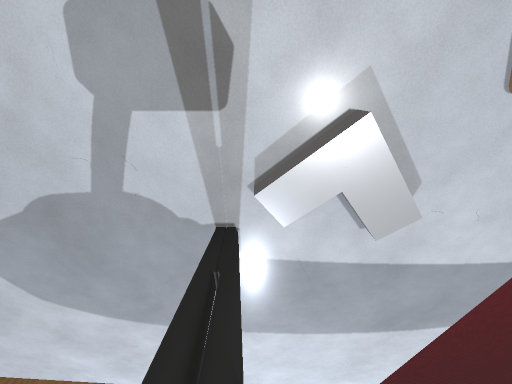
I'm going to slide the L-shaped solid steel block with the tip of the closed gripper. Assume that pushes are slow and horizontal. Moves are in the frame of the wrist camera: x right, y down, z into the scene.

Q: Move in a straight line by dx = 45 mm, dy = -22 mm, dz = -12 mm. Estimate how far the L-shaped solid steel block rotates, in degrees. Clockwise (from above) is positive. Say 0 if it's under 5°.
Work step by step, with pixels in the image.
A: The push goes from (227, 236) to (294, 205).
In the image, it goes mostly right.
The center of mass is at (342, 184).
The push's line passes through the center of mass.
Pushing right, through the center of mass, slides it with almost no turn.
Answer: 0

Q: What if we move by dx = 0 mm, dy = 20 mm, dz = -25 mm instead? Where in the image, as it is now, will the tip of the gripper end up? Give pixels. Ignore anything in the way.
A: (220, 281)
